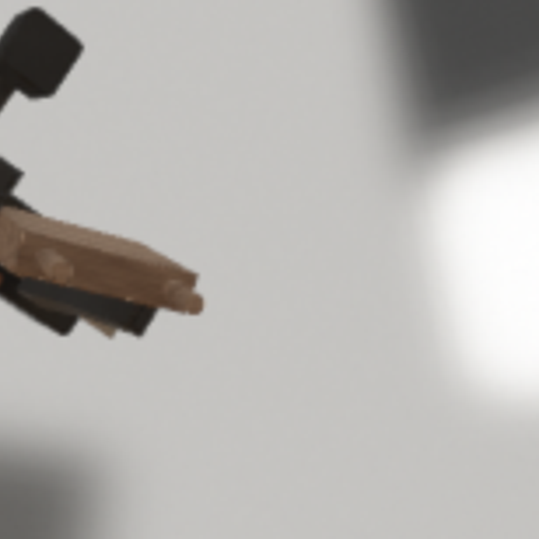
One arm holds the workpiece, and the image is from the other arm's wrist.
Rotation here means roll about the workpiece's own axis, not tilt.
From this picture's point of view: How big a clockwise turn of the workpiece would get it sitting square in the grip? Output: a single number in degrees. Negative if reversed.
+20

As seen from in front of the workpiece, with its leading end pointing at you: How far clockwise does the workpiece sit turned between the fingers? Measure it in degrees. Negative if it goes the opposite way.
-20
